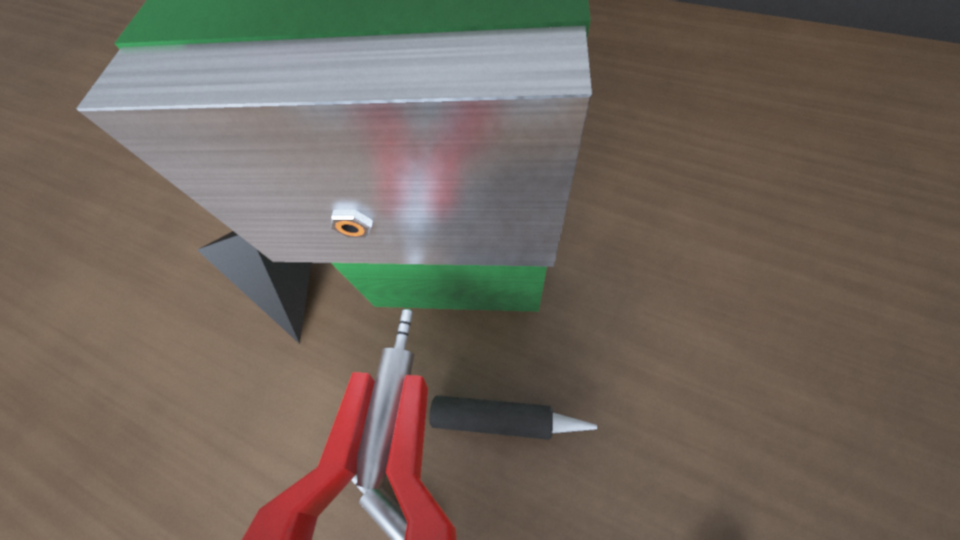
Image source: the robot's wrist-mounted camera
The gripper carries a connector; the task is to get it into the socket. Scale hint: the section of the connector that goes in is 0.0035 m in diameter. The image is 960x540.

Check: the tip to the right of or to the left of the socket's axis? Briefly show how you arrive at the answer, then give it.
Tip at (408, 310), socket at (349, 228)
Gap along the axis ≈ 5.4 mm
Pushed straight in, it lands at (410, 295)
Its miss has a component of 69.5 px to the right
Scale that way ≈ 3.6 px/mm
Offset = 69.5 / 3.6 = 19.3 mm
Final answer: right
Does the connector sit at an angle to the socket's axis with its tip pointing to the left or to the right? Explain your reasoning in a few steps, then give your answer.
Tip at (408, 310)
50 mm back along its center line: (370, 482)
If it were straight, that would be at (381, 483)
The difference has a component of 11.6 px to the left
At about 3.74 px/mm, that's 11.6 / 3.74 = 3.1 mm
Its rear end leans asin(3.1 / 50) = 4° that way, so its tip points to the right
Final answer: right
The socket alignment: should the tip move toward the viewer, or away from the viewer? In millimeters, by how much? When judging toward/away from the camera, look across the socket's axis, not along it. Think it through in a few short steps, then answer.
Tip at (408, 310), socket at (349, 228)
Gap along the axis ≈ 5.4 mm
Pushed straight in, it lands at (410, 295)
Its miss has a component of 53.0 px away from the viewer
Scale that way ≈ 1.41 px/mm
Offset = 53.0 / 1.41 = 37.6 mm
Final answer: toward, 37.6 mm
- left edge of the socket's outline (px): (340, 226)
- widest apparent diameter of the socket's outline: 19 px
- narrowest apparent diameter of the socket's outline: 8 px
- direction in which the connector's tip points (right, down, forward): [0.13, -0.90, 0.42]
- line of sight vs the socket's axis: 62°
